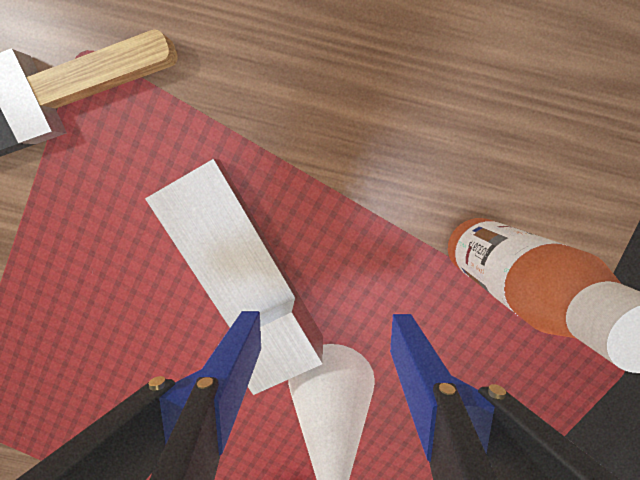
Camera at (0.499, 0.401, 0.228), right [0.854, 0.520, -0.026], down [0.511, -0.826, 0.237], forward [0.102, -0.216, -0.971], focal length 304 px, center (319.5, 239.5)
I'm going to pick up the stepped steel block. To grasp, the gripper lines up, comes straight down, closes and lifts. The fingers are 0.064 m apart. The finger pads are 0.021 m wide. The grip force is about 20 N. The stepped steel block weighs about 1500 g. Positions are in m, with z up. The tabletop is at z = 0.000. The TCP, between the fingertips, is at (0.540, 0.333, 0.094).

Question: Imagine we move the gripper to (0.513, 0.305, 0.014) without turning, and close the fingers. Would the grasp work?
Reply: No.

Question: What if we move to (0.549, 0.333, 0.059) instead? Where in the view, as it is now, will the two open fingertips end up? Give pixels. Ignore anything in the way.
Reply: (286, 307) and (391, 309)

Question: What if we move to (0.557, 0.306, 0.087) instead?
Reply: (268, 376) and (386, 379)
